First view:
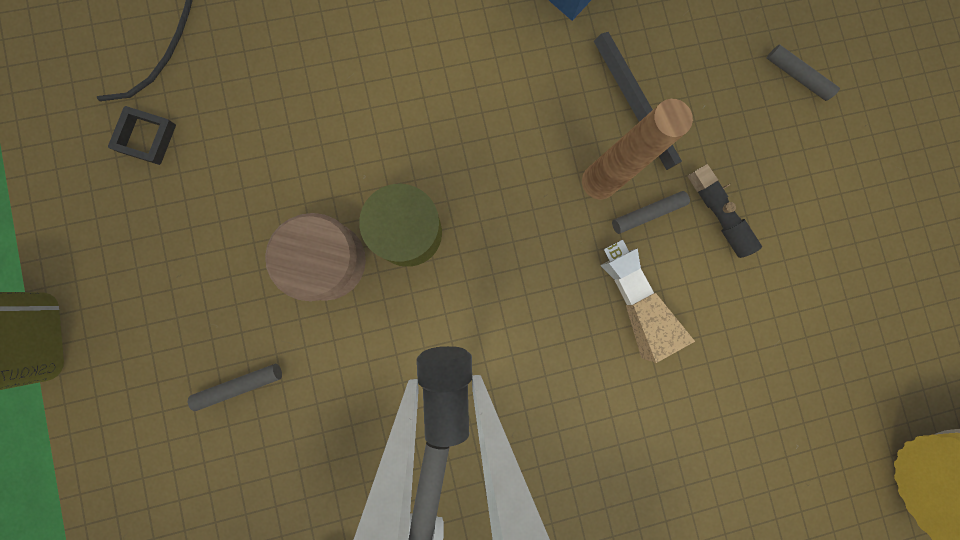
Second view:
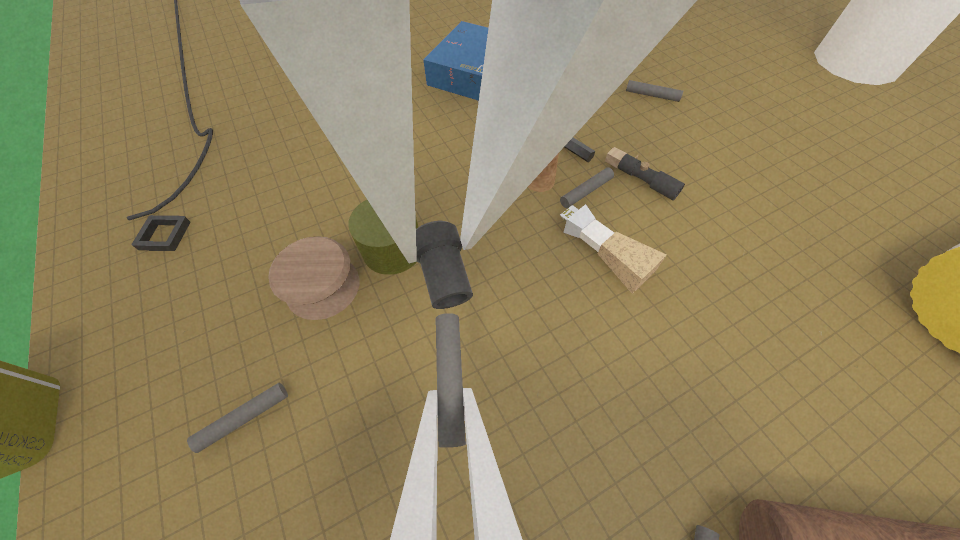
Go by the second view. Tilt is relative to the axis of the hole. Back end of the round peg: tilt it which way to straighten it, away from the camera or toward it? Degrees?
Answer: Away from the camera, 9°

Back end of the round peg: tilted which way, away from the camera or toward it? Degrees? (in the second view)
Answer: Toward the camera, 9°

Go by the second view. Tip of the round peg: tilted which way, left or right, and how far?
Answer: 12° to the right

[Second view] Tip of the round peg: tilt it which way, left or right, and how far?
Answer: 12° to the left

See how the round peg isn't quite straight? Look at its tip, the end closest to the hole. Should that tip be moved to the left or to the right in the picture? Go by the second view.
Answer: Left

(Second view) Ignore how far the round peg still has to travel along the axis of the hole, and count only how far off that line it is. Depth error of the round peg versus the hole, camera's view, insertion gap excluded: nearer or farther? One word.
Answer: farther

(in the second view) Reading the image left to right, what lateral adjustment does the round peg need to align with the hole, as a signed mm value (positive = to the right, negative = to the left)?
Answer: +3 mm

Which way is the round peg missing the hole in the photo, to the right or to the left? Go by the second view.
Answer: It's missing it to the left.
